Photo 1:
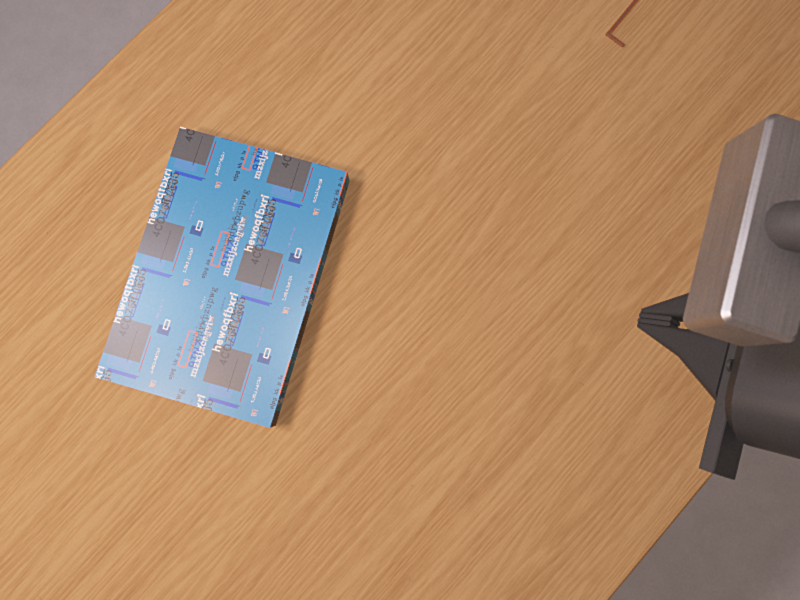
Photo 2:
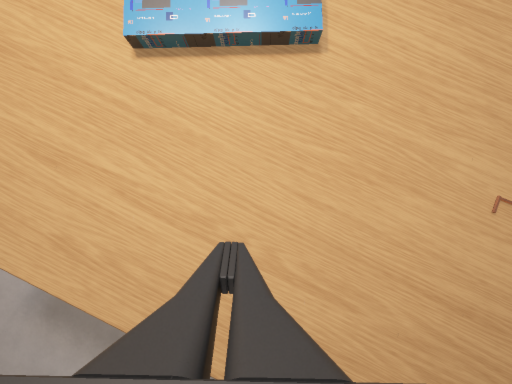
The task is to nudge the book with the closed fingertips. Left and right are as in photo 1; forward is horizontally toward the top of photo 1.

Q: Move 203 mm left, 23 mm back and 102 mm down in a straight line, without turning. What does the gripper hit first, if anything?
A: Nothing
